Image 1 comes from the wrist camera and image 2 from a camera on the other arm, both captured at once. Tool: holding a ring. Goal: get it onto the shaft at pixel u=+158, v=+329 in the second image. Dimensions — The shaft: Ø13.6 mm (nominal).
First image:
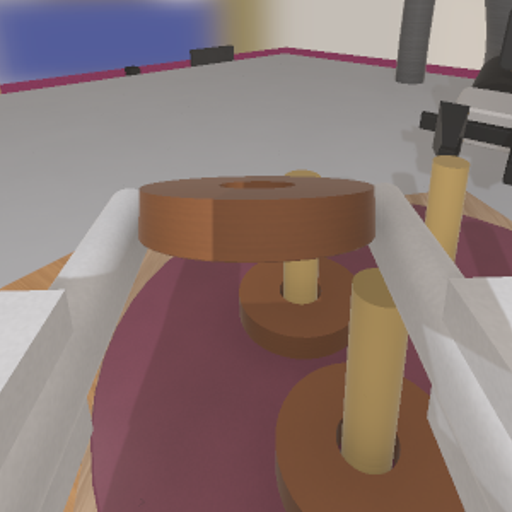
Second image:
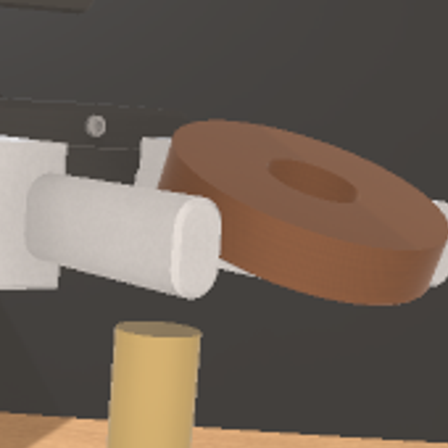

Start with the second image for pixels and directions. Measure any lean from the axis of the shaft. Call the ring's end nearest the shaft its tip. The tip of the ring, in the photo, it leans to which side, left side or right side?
left

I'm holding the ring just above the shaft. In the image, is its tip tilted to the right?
No

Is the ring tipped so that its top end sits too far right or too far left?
right

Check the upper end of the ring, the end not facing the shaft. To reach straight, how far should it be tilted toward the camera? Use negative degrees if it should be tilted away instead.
-15.6°

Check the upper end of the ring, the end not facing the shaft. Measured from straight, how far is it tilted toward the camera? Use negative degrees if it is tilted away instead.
15.6°

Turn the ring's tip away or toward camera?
toward

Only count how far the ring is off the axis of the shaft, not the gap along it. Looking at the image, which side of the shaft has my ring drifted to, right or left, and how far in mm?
Right, 20.9 mm

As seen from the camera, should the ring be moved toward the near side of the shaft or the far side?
near

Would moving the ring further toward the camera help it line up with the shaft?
Yes

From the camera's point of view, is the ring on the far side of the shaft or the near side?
The far side
